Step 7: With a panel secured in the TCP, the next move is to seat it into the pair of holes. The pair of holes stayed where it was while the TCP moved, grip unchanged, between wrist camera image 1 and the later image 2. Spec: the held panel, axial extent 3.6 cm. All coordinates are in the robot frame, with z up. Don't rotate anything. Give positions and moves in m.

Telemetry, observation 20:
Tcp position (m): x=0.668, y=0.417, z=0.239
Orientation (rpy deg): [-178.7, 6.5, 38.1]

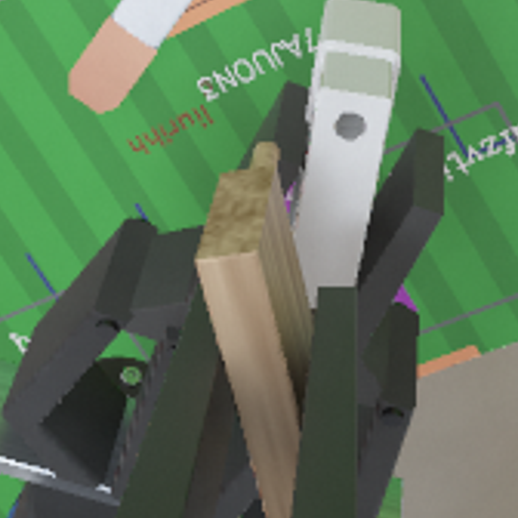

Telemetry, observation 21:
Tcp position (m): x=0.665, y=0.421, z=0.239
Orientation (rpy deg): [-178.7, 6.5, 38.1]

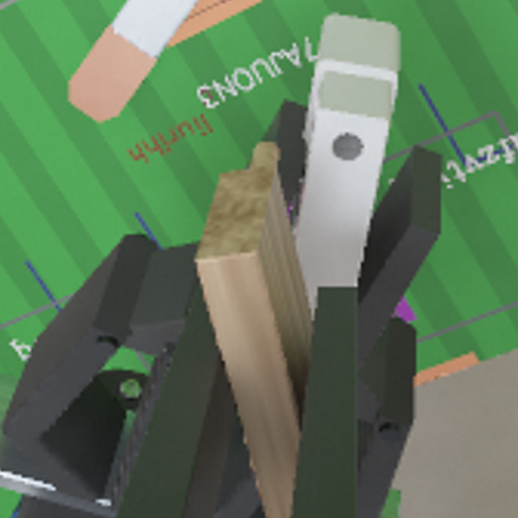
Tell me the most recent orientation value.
[-178.7, 6.5, 38.1]
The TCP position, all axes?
x=0.665, y=0.421, z=0.239
